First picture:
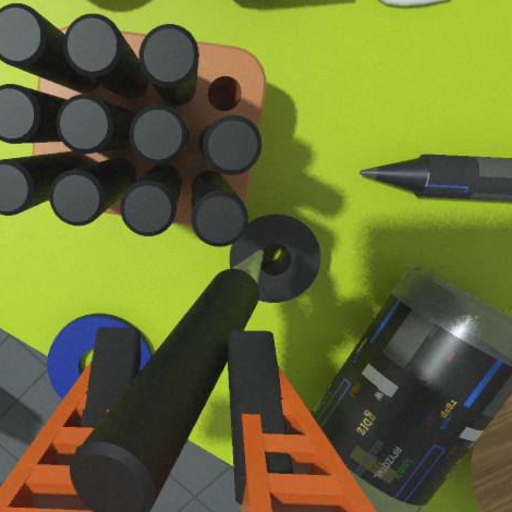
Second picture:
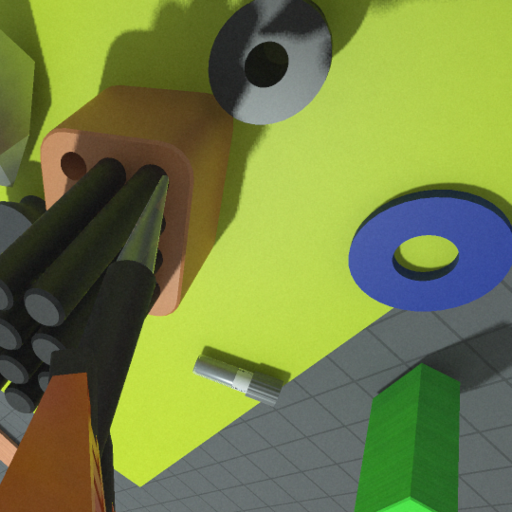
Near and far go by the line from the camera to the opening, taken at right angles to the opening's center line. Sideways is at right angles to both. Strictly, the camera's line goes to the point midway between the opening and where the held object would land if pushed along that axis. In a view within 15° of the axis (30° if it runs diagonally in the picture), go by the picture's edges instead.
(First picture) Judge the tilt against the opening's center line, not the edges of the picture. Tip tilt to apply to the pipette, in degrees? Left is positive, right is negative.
+17°

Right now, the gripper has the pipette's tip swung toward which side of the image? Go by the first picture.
Right

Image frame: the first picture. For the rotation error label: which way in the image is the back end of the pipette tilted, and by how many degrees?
Left, 17°

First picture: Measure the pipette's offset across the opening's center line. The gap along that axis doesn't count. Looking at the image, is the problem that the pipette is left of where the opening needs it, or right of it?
It's right of it.

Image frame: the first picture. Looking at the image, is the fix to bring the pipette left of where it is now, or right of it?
The fix is to bring it left.

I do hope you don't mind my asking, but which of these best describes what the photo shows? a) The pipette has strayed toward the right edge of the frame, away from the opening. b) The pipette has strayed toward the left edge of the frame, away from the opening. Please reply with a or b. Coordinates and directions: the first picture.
a

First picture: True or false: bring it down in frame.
False

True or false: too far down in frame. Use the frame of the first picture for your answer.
True

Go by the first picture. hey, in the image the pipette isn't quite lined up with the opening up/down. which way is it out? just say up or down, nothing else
down

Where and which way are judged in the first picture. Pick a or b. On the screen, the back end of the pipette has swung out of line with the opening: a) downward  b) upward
a

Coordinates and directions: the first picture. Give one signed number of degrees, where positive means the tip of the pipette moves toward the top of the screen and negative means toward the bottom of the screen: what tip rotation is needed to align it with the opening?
-5
